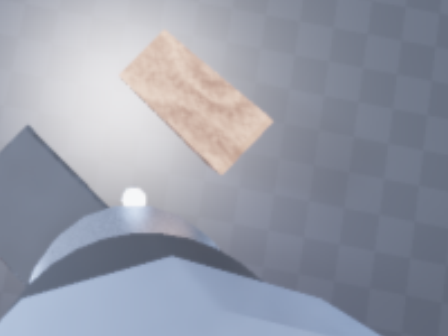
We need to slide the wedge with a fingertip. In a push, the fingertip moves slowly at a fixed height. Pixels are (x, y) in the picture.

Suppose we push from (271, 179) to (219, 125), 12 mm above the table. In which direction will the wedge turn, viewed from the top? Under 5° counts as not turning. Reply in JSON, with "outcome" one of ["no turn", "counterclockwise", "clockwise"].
{"outcome": "no turn"}
